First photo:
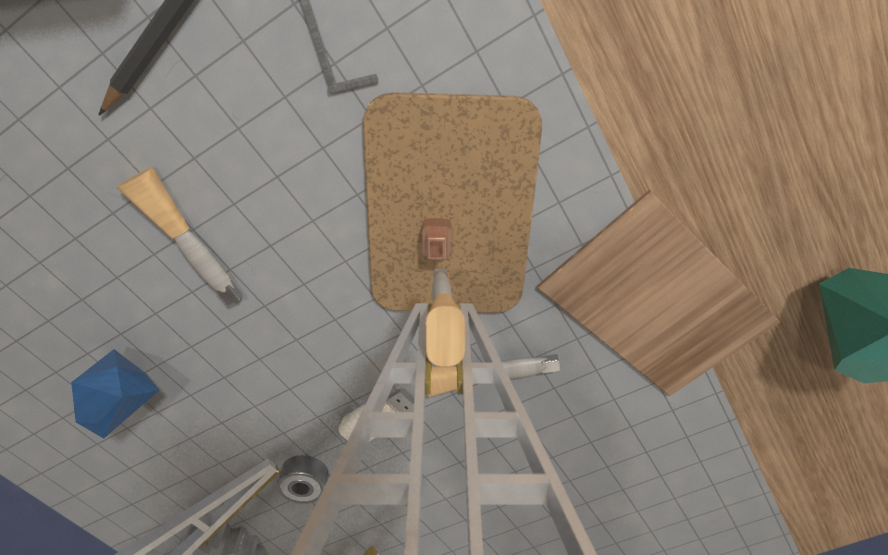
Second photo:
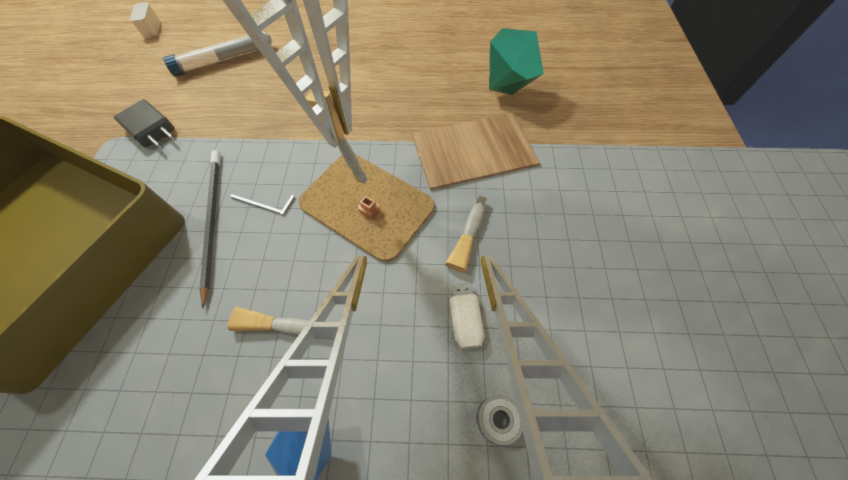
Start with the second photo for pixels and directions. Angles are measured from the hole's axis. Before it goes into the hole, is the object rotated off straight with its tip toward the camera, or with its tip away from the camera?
It's rotated with its tip toward the camera.
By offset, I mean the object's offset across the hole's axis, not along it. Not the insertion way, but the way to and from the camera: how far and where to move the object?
1.9 mm closer to the camera
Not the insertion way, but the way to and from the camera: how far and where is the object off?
1.9 mm too far from the camera
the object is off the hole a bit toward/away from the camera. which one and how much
away, 1.9 mm
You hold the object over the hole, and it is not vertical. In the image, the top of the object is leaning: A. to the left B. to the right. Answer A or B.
A
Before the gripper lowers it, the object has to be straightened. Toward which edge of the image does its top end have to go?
Right
